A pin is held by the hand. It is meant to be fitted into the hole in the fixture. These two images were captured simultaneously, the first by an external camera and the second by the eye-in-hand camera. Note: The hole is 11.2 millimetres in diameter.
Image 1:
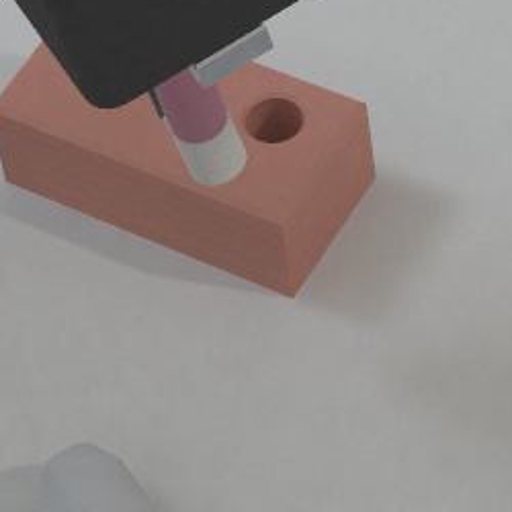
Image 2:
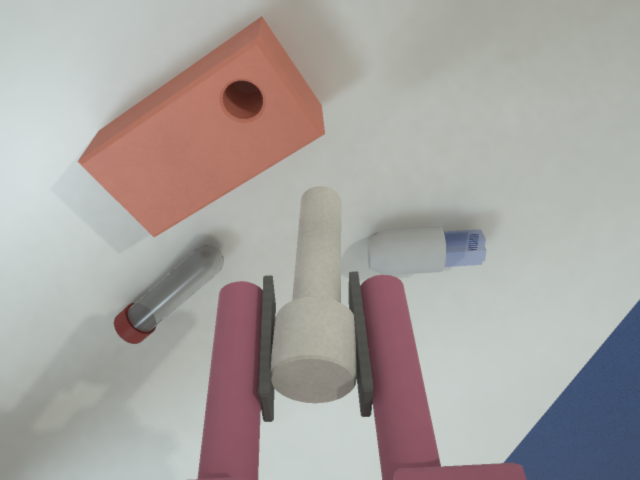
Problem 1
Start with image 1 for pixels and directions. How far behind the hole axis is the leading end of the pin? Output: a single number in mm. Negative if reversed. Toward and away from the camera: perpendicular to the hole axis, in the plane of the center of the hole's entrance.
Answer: -27

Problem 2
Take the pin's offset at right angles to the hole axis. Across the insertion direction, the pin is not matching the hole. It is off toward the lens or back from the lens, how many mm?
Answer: Toward the lens, 27 mm.

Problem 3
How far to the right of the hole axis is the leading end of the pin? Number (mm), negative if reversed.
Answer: -12

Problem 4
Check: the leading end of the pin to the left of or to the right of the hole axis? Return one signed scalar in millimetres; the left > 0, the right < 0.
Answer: +12

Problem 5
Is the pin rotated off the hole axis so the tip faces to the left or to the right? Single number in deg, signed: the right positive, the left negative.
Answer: +10
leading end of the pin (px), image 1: [217, 161]
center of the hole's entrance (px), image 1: [273, 117]
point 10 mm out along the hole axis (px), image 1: [268, 83]
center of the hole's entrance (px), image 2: [242, 101]
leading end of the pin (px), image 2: [321, 202]
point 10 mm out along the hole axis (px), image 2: [240, 115]
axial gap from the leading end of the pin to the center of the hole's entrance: 21 mm
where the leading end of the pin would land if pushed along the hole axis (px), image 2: [318, 165]
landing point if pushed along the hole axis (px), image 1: [230, 234]
